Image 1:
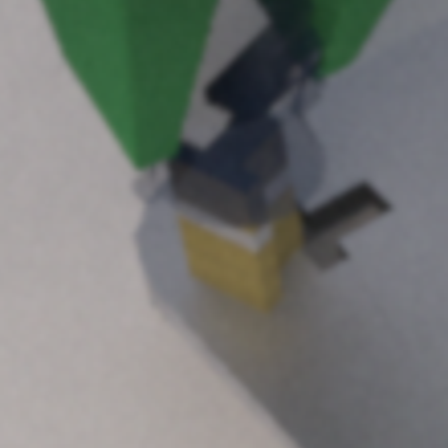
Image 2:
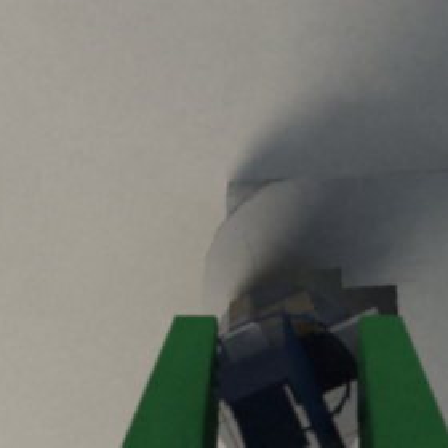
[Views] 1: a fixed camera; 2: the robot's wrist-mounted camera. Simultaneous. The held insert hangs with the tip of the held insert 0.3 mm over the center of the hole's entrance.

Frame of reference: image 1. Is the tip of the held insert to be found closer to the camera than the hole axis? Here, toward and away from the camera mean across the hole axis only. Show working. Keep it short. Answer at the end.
Image 1: tip at (258, 267), hole at (336, 218)
Image 2: tip at (279, 319), hole at (356, 307)
Let g be the gap along the axis, d the offset away from image 1's camera, and s the offset to the right in image 1
s ≈ -8.6 mm
In image 1 it looks -3.4 mm out along the axis: 0.69 g + 0.72 d + 0.01 s = -3.4
In image 2 it looks -0.9 mm out along the axis: 0.28 g - 0.78 d + 0.56 s = -0.9
Solving: g = 0.3 mm, d = -4.9 mm
So: yes

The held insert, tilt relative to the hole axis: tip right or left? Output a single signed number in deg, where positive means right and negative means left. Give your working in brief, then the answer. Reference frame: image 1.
Tip at (258, 267)
30 mm back along its center line: (215, 43)
If it were straight, that would be at (207, 46)
The difference has a component of 7.9 px right
At about 10.99 px/mm, that's 7.9 / 10.99 = 0.7 mm
Its tail end leans asin(0.7 / 30) = 1° that way, so its tip points left
So: -1

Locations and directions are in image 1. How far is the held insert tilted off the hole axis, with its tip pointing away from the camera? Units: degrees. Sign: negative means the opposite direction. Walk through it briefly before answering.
If it were straight, the held insert would be seen about 43° from end-on
It's seen about 43° from end-on
Its tail end leans 43 - 43 = 0°
So: 0

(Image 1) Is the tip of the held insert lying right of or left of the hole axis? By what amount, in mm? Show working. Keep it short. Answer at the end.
Tip at (258, 267), hole at (336, 218)
Gap along the axis ≈ 0.3 mm
Pushed straight in, it lands at (258, 269)
Its miss has a component of 87.1 px left
Scale that way ≈ 10.15 px/mm
Offset = 87.1 / 10.15 = 8.6 mm
So: left, 8.6 mm

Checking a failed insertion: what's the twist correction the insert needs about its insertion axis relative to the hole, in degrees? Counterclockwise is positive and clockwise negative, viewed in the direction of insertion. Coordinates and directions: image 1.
-20°

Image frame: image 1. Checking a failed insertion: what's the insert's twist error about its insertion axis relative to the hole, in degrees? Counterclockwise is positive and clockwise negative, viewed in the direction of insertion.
20°

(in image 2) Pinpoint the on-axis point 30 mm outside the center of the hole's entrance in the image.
(377, 390)

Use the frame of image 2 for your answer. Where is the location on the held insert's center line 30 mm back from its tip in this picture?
(288, 407)

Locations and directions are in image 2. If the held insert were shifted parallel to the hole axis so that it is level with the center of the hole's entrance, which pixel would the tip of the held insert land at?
(279, 319)

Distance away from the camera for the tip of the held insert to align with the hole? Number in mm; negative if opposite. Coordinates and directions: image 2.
-0.1
